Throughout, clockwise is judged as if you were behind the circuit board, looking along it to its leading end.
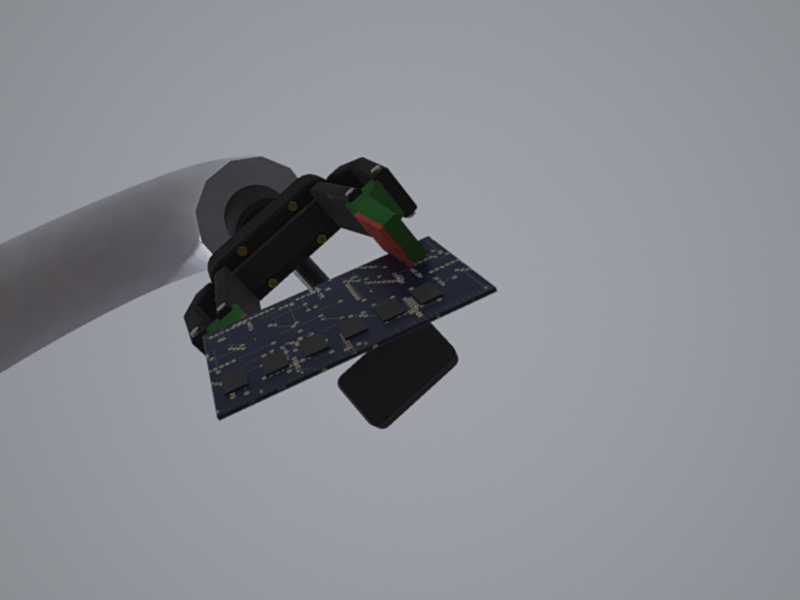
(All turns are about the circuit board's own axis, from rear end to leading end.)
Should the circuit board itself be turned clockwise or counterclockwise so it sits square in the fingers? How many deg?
clockwise, 18°
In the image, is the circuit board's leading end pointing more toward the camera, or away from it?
toward
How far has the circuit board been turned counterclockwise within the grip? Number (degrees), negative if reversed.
18
